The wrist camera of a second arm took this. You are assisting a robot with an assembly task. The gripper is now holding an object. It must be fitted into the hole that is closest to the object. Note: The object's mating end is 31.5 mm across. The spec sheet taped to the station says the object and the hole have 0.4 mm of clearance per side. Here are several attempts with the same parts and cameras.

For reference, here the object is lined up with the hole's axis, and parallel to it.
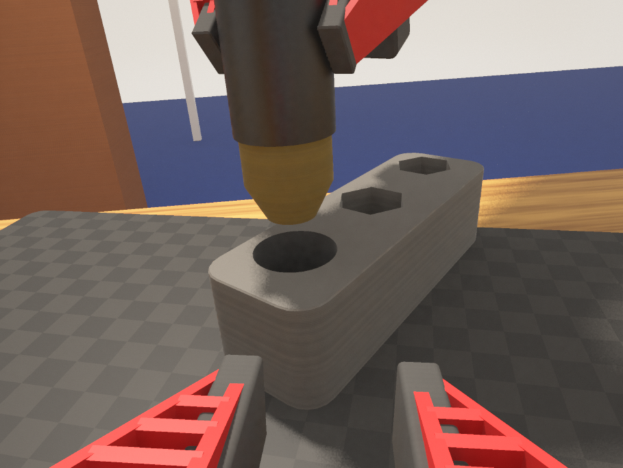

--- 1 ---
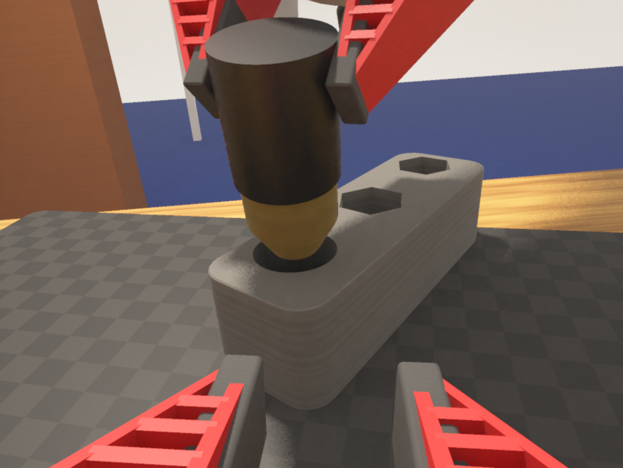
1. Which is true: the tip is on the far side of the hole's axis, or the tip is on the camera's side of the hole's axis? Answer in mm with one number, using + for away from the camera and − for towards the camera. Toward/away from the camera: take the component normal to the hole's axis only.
-6.2
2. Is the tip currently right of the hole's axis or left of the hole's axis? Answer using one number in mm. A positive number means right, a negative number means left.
0.5
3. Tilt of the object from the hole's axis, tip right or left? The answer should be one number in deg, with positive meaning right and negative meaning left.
1
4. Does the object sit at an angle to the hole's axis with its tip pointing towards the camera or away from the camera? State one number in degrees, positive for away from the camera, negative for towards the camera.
14
